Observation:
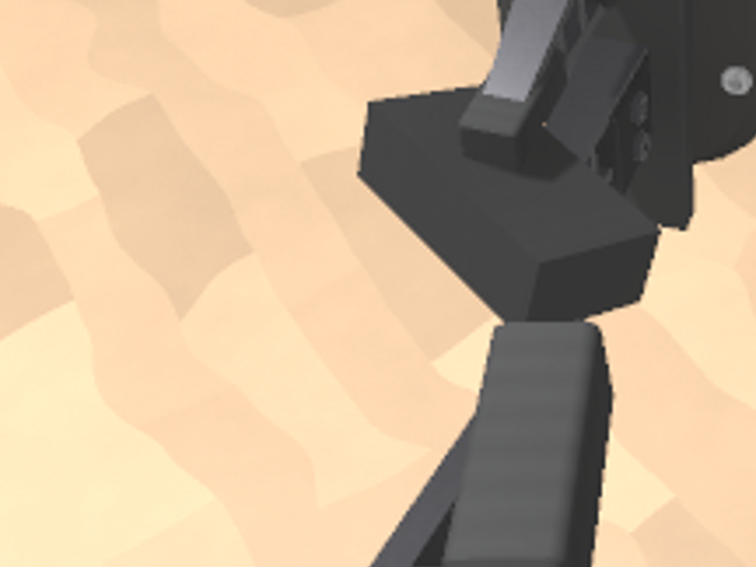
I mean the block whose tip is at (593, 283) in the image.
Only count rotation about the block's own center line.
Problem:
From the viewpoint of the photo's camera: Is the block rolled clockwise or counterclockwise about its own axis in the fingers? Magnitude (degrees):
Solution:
19° clockwise
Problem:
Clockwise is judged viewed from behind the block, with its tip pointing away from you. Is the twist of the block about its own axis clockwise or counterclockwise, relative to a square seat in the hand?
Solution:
counterclockwise
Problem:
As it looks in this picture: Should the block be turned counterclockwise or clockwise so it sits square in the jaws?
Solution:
counterclockwise
